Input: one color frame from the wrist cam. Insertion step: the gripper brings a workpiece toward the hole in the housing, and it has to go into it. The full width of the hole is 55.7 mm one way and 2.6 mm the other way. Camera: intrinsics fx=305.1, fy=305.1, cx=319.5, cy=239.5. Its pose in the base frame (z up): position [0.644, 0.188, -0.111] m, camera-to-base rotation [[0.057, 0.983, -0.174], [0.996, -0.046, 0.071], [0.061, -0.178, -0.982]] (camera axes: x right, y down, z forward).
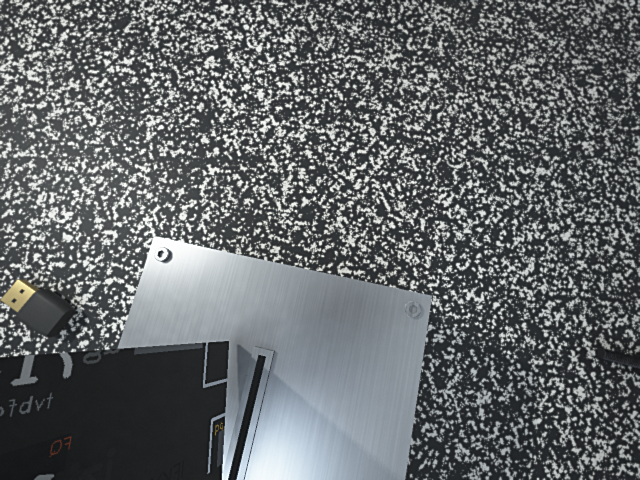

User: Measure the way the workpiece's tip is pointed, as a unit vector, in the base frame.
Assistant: [0.12, 0.35, -0.93]
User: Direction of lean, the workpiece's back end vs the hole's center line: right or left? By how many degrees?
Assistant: Left, 13 deg
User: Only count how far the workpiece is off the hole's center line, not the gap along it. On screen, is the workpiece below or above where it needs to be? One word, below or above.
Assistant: above
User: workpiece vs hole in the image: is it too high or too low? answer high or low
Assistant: high
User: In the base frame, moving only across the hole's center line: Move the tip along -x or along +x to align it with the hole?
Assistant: +x
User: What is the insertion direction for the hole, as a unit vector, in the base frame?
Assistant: [0.04, 0.13, -0.99]
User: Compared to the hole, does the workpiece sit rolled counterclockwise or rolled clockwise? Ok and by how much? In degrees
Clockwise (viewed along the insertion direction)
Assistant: Counterclockwise, 15 deg
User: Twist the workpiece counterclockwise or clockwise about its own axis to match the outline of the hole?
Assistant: Clockwise
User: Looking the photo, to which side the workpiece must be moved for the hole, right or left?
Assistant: Right
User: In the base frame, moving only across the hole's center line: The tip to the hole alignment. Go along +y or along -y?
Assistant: +y
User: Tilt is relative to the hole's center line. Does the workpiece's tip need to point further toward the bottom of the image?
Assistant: No
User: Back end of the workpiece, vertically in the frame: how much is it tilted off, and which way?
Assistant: 4°, up
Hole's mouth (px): (239, 451)
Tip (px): (223, 438)
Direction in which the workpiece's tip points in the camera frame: [0.30, 0.26, 0.92]
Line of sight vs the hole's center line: 28 deg
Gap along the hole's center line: 3.6 mm
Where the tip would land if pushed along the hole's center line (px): (227, 433)
